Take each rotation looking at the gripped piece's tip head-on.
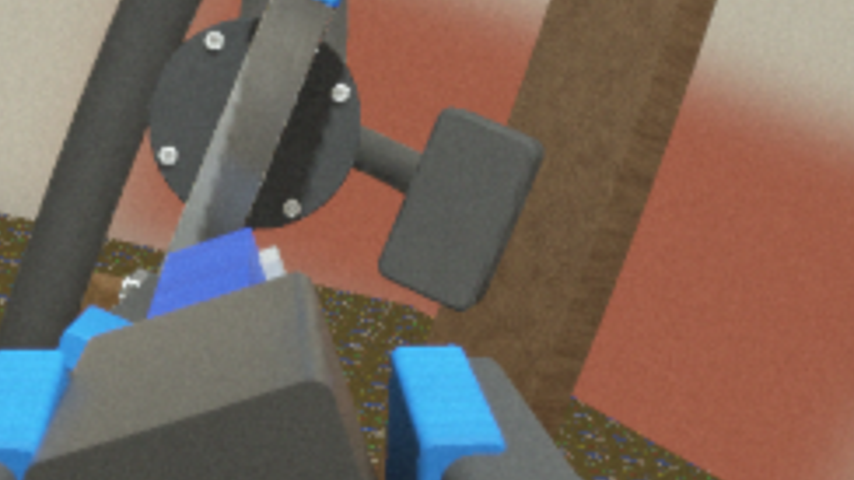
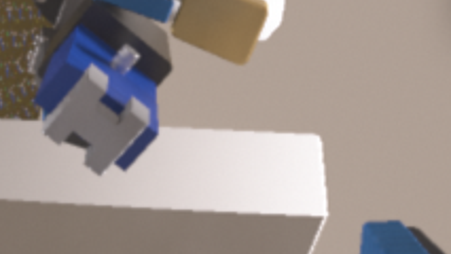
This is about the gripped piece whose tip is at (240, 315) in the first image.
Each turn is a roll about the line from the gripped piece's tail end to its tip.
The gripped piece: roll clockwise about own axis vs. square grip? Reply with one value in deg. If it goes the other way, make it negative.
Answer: 18.1
